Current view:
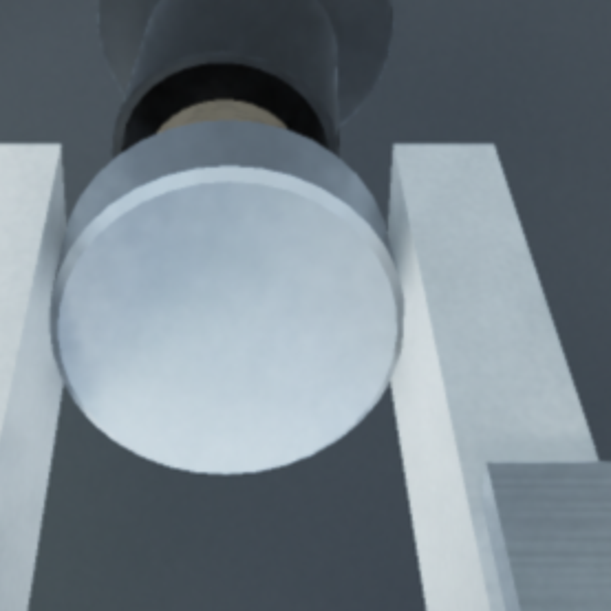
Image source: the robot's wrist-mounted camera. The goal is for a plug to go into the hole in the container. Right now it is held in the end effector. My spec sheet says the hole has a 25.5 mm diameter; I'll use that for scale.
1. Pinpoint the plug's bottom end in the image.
[223, 172]
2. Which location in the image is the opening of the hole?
[224, 157]
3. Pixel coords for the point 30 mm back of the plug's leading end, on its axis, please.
[227, 328]
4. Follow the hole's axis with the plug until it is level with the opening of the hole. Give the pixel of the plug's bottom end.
[224, 165]
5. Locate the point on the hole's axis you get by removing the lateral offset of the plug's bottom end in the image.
[223, 165]
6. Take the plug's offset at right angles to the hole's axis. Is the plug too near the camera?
No
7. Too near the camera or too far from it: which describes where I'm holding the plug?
Too far from it.
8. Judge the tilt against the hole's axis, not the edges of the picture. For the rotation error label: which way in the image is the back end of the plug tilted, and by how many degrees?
Right, 5°
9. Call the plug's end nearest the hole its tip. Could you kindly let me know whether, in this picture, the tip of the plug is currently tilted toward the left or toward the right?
The tip is tilted toward the left.
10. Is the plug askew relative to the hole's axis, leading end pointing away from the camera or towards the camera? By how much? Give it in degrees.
Away, 2°
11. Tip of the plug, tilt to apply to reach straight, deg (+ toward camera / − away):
2°
